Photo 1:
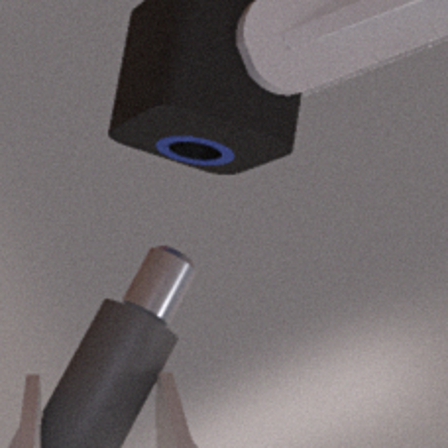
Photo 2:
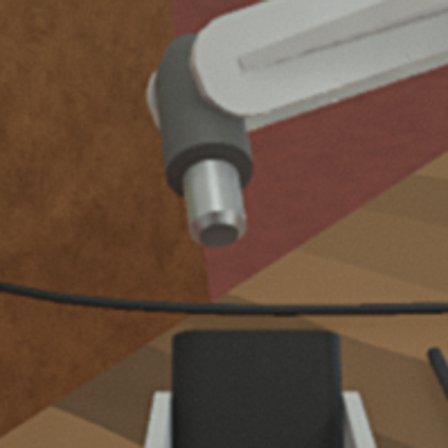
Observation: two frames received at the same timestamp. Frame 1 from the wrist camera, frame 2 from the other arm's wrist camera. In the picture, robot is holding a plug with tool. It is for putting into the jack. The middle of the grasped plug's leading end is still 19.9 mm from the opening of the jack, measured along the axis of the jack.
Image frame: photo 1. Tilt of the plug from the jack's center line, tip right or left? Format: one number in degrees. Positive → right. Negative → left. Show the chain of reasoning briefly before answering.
Tip at (176, 254)
30 mm back along its center line: (99, 396)
If it were straight, that would be at (149, 414)
The difference has a component of 51.8 px left
At about 5.54 px/mm, that's 51.8 / 5.54 = 9.4 mm
Its back end leans asin(9.4 / 30) = 18° that way, so its tip points right
So: 18

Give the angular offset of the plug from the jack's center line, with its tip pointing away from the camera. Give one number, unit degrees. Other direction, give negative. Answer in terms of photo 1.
1

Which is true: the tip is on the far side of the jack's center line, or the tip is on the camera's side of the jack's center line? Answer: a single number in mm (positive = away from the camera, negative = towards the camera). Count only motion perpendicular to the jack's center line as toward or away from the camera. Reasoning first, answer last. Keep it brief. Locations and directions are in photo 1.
Photo 1: tip at (176, 254), jack at (195, 151)
Photo 2: tip at (218, 235), jack at (229, 351)
Let g be the gap along the axis, d the offset away from photo 1's camera, and s the offset to the right in photo 1
s ≈ -0.1 mm
In photo 1 it looks 19.4 mm out along the axis: 0.95 g + 0.33 d = 19.4
In photo 2 it looks -1.7 mm across the axis (right is positive): -0.89 d + 0.45 s = -1.7
Solving: g = 19.8 mm, d = 1.9 mm
So: 1.9
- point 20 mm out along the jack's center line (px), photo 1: (177, 253)
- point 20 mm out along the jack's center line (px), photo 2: (229, 236)
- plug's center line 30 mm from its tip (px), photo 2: (199, 107)
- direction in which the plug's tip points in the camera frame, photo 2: [0.12, 0.80, -0.58]
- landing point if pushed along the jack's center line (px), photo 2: (218, 349)
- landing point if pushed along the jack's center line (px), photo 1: (193, 154)

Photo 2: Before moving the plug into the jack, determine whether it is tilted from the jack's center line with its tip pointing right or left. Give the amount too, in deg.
right, 7°

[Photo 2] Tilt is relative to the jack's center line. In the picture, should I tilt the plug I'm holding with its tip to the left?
Yes
